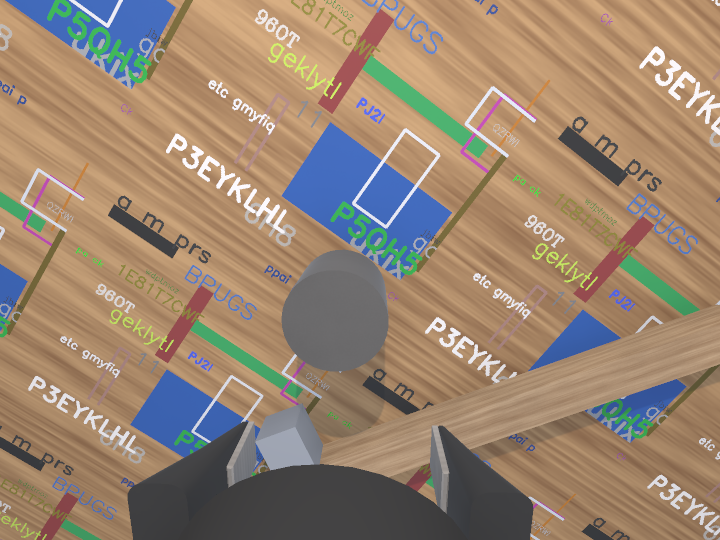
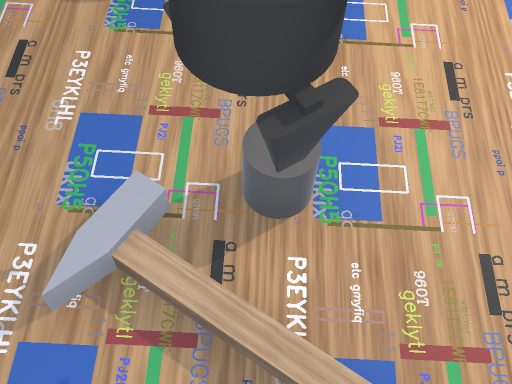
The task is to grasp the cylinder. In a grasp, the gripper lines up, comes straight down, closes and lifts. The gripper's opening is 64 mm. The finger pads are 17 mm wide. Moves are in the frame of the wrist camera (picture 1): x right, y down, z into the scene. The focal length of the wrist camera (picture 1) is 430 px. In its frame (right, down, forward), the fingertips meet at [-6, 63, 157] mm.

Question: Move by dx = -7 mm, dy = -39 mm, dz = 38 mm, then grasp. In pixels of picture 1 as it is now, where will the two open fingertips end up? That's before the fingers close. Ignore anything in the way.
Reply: [261, 322] and [402, 324]

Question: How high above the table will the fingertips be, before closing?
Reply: 57 mm

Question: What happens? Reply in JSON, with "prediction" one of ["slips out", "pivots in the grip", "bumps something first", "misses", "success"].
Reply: {"prediction": "misses"}

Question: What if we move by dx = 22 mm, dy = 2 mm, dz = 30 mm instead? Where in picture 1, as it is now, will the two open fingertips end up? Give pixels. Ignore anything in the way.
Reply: [322, 419] and [469, 422]

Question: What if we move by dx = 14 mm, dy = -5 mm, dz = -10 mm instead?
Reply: [288, 439] and [475, 443]

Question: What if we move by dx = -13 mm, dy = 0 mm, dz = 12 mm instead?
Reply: [230, 429] and [392, 433]

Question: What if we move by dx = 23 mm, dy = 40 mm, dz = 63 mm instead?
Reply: [329, 469] and [454, 472]
